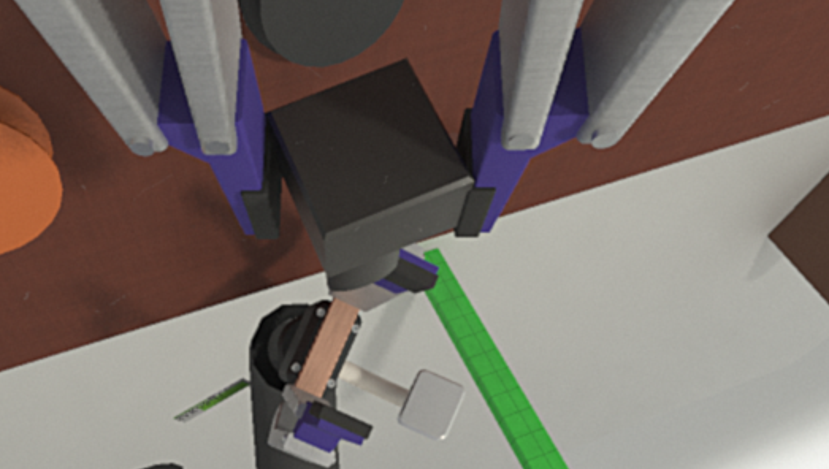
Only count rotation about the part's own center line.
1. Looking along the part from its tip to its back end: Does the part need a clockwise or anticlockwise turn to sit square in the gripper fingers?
anticlockwise

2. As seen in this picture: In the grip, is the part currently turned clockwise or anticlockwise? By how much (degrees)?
anticlockwise, 24 deg

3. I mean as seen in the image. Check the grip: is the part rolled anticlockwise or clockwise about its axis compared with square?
anticlockwise

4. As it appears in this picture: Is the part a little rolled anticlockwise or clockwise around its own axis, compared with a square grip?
anticlockwise
